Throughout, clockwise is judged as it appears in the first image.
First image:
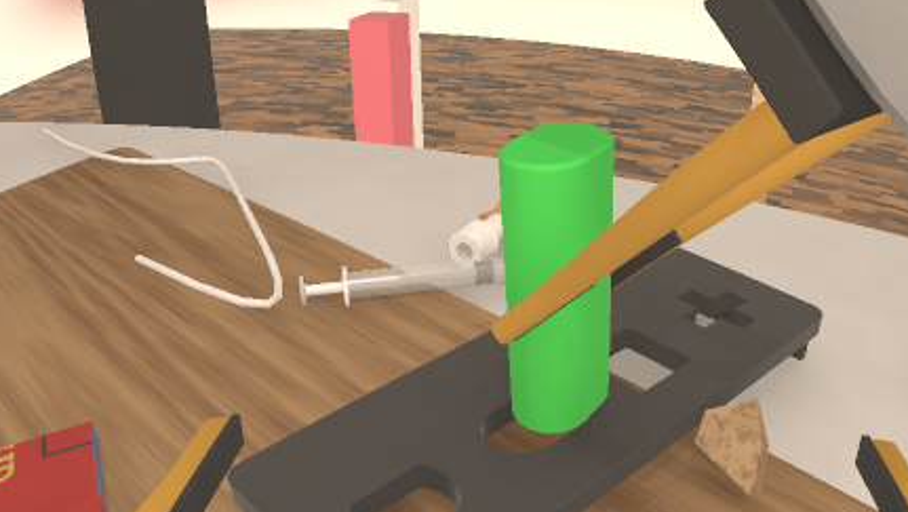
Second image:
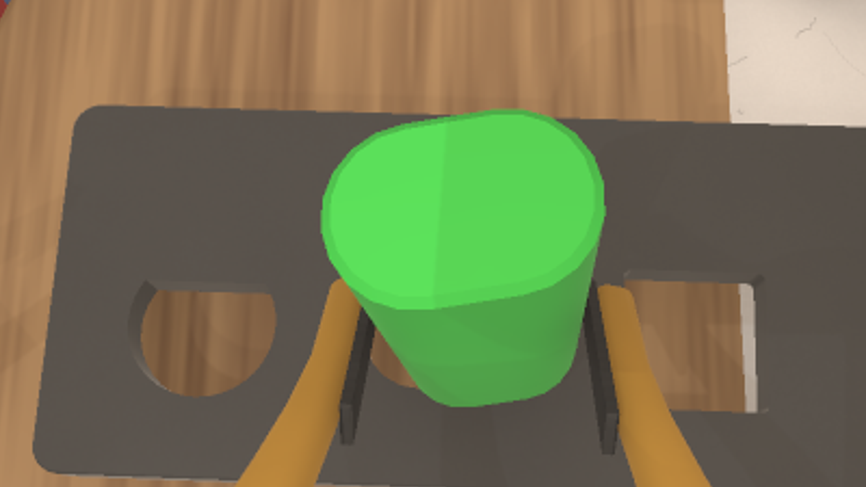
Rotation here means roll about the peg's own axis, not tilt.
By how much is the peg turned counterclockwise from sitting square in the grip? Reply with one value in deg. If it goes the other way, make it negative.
+10.2
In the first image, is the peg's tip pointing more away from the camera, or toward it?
Away
